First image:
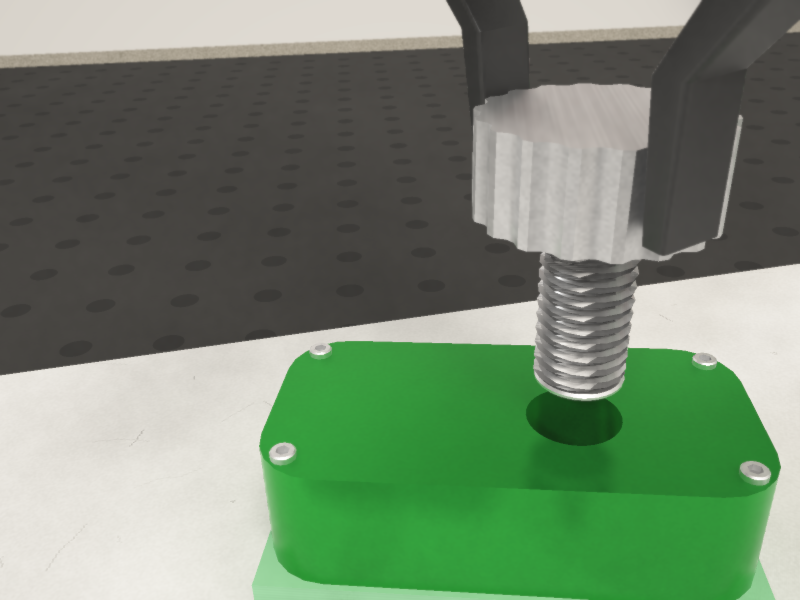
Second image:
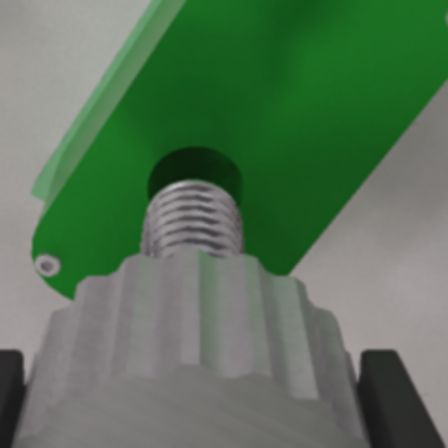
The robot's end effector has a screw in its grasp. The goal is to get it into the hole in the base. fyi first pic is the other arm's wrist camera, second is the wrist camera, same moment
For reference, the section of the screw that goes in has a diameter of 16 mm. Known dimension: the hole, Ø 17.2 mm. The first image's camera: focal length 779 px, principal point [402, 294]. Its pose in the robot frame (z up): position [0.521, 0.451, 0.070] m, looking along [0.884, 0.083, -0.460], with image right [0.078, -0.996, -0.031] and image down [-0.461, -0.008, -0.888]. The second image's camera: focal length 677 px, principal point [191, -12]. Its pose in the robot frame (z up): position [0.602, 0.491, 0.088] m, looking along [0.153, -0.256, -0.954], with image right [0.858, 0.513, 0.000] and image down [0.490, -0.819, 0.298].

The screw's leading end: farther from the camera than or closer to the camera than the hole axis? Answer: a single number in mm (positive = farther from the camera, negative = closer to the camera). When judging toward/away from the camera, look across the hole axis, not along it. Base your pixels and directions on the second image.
-0.2
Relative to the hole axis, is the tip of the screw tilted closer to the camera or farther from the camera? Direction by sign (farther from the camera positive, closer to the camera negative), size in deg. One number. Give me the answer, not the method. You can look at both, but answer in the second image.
0
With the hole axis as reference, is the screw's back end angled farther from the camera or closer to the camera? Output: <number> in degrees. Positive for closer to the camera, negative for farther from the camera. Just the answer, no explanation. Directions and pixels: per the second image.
0
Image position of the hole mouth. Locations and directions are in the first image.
[573, 415]
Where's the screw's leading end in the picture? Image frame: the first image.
[578, 376]
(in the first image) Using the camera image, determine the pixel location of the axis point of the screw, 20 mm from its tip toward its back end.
[587, 274]
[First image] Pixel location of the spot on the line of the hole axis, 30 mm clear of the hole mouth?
[586, 265]
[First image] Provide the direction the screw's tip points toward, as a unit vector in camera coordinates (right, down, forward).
[0.02, 0.89, 0.46]
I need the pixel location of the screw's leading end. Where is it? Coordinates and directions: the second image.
[192, 219]
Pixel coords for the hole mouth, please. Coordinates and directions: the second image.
[195, 189]
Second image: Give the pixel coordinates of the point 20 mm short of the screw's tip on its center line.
[192, 311]
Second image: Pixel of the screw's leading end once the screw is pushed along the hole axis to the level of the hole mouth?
[192, 188]
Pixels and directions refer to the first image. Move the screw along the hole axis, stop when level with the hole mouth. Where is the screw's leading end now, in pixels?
[574, 417]
